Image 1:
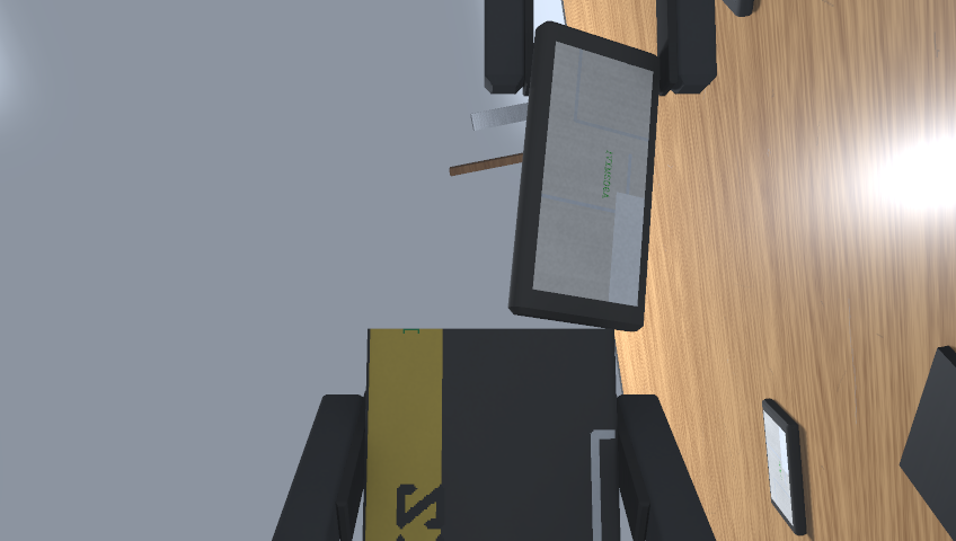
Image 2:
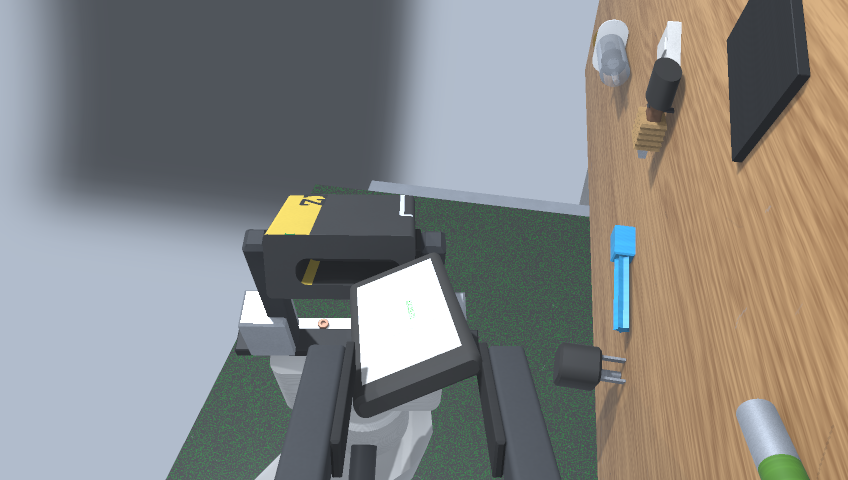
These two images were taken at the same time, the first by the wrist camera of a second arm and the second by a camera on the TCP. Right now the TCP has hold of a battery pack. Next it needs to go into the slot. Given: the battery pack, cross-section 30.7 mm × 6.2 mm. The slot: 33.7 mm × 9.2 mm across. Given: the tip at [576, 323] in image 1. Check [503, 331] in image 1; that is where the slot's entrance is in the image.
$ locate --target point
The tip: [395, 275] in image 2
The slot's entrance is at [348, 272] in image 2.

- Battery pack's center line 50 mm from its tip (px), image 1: [595, 95]
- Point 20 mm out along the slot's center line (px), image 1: [502, 235]
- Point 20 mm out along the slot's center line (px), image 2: [341, 300]
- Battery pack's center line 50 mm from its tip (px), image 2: [413, 358]
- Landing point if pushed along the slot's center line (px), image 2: [396, 273]
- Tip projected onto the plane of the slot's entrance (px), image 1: [577, 331]

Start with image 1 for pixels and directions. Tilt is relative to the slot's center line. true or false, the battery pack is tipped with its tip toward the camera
true

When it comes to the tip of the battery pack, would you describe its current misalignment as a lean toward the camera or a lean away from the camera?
Toward

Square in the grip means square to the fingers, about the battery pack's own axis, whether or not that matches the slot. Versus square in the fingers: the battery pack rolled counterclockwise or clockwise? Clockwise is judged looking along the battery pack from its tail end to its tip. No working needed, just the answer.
Counterclockwise

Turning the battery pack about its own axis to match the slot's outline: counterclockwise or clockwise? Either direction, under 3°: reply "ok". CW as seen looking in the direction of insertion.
Clockwise

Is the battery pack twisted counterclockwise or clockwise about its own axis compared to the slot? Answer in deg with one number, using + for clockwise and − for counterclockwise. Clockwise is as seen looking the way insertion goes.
-22.0

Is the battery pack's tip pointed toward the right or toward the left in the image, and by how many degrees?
Toward the left, 5.9°

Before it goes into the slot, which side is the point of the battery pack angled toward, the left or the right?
It's angled toward the left.
